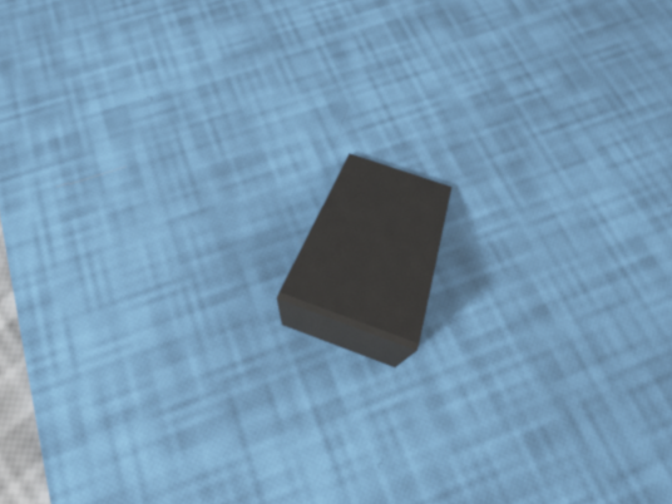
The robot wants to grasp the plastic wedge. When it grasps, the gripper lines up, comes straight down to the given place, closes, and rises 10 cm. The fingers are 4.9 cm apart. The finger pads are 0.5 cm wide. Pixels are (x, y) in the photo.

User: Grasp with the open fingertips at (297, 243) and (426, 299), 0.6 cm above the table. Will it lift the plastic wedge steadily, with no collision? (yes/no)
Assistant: yes
